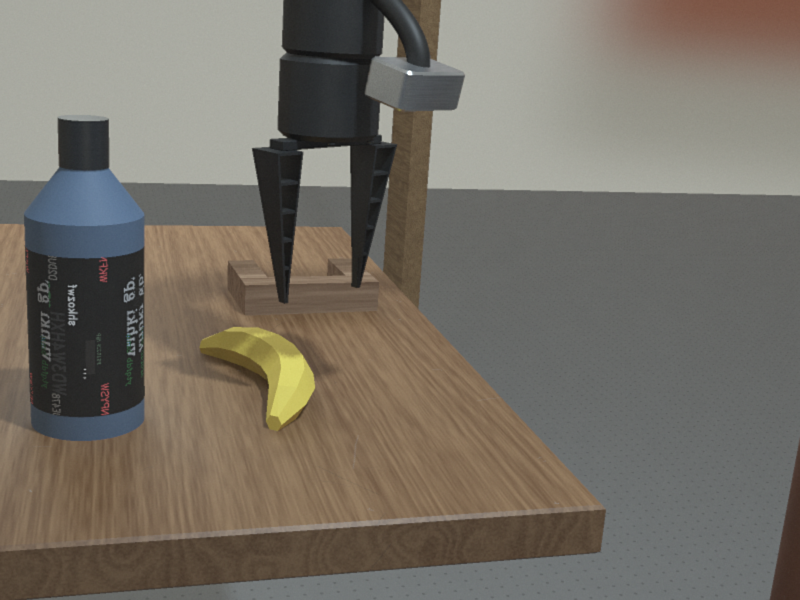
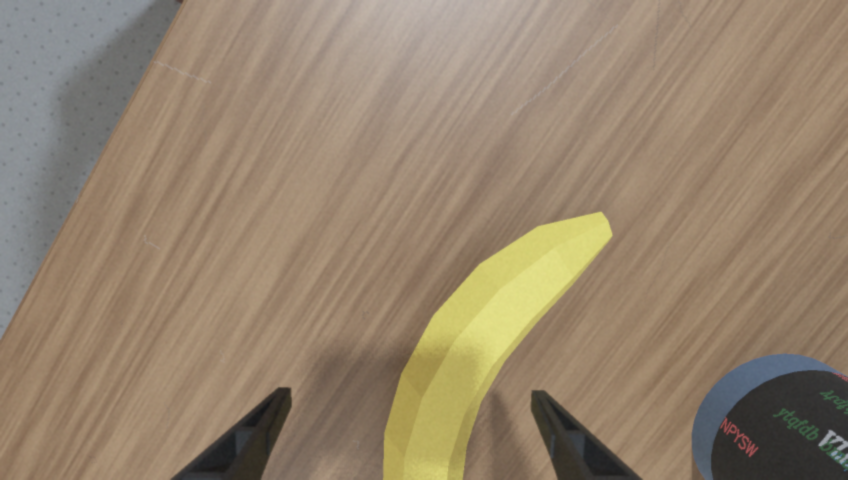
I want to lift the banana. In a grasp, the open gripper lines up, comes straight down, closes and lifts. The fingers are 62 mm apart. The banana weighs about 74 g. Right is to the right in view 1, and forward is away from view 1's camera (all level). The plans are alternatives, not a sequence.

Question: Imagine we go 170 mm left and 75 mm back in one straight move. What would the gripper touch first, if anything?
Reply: The bottle

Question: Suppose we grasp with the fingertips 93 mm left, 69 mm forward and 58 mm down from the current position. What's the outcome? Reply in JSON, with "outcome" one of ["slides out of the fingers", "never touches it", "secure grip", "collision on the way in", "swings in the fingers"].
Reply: {"outcome": "never touches it"}

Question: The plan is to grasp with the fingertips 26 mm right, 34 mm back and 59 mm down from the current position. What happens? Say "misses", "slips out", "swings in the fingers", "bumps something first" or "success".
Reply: misses

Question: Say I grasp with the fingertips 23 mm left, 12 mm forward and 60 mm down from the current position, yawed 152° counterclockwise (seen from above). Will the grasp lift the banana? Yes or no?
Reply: Yes

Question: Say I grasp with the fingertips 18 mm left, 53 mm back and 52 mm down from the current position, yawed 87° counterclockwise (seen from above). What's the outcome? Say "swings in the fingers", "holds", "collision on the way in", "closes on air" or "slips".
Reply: slips

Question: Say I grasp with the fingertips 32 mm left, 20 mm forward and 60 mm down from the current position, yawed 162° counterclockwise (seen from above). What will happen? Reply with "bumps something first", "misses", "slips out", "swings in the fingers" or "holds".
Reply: holds

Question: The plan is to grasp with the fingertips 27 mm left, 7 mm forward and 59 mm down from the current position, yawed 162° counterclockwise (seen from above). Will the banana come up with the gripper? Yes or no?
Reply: Yes

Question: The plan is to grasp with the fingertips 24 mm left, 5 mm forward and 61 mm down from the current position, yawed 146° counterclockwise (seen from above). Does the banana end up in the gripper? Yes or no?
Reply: Yes

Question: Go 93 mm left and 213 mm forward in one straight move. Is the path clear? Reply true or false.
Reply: true

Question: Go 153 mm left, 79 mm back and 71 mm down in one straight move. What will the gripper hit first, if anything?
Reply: The bottle

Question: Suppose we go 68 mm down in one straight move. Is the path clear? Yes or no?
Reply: No
